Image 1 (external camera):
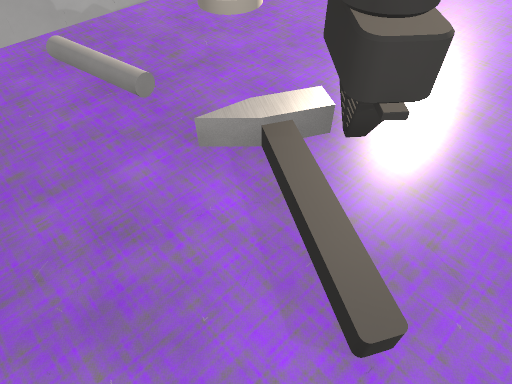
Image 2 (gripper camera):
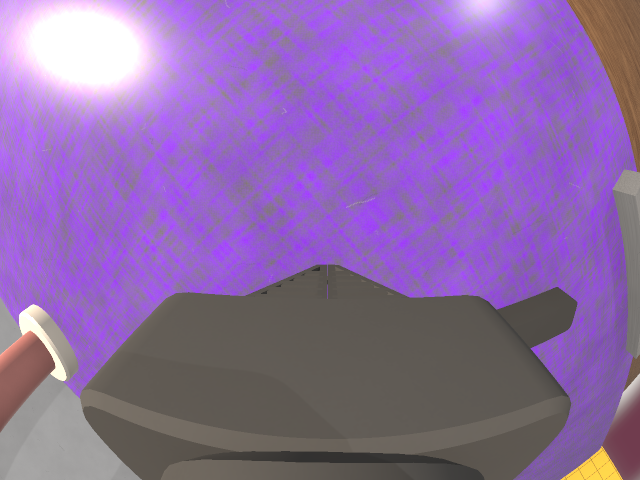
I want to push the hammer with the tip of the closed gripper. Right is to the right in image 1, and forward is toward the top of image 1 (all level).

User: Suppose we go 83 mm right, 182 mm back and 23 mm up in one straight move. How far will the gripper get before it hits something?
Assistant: All the way
